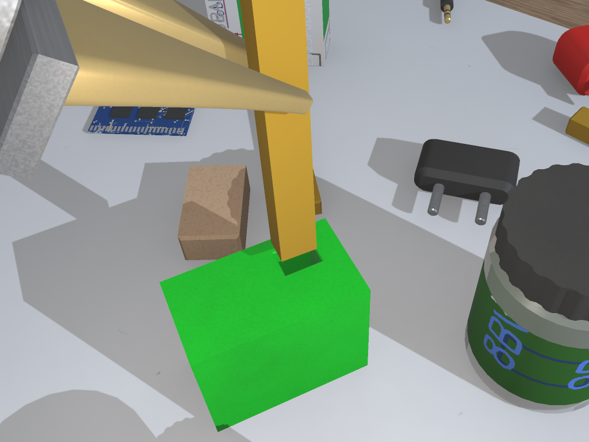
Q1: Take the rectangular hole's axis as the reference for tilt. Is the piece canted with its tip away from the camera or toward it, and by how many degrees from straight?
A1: Tip toward the camera, 2.7°
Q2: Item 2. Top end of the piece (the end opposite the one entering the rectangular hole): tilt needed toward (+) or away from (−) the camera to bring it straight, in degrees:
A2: 2.7°
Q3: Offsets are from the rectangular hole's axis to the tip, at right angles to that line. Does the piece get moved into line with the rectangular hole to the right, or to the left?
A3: right
